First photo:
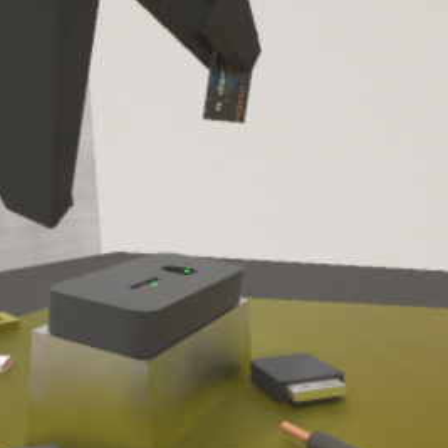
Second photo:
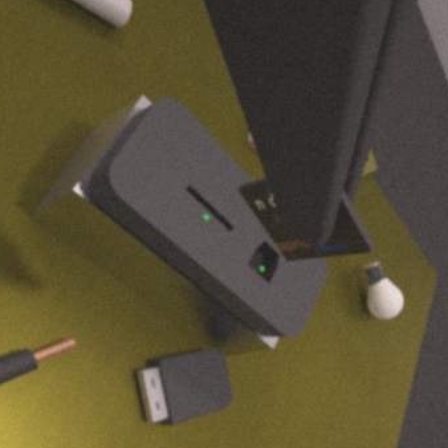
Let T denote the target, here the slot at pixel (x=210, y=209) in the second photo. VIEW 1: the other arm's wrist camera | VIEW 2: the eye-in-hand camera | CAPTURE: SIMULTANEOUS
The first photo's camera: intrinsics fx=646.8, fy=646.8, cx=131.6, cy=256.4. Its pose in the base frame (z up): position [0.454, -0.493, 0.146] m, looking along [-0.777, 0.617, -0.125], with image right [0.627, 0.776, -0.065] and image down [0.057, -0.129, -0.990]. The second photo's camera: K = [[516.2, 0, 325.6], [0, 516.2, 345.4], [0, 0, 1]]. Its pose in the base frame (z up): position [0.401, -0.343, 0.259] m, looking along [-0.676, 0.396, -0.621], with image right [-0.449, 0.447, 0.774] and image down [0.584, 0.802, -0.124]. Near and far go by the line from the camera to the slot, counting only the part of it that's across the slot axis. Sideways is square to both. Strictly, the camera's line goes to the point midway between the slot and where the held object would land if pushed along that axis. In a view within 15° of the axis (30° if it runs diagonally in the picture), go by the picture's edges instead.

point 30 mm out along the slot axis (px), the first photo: (151, 211)
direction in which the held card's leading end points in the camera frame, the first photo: [-0.12, 0.96, 0.24]
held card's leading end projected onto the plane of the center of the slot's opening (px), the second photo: (146, 250)
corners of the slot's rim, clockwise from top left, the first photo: (127, 287), (155, 277), (161, 278), (134, 289)

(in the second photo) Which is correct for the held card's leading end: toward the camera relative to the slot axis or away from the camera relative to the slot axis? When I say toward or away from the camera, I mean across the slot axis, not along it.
toward

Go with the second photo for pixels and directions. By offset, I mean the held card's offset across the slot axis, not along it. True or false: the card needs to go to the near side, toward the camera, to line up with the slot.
False
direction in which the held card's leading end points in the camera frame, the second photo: [-0.70, -0.05, 0.72]
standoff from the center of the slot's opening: 67.4 mm
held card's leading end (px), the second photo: (264, 224)
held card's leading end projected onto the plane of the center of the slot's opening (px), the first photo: (203, 304)
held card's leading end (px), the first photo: (224, 121)
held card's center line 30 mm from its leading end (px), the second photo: (344, 209)
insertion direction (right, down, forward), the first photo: [-0.09, 0.97, 0.21]
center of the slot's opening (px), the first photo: (145, 282)
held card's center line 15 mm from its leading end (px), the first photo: (230, 77)

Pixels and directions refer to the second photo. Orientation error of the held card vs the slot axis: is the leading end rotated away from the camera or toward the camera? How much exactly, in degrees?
away, 2 deg

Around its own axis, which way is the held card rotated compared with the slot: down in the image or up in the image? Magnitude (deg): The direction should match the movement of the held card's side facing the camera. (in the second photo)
up, 12 deg

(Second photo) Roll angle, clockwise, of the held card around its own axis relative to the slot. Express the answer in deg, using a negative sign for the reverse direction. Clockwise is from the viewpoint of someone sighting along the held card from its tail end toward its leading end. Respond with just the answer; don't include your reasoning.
12
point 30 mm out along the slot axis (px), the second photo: (258, 195)
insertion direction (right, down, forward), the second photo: [-0.72, -0.02, 0.69]
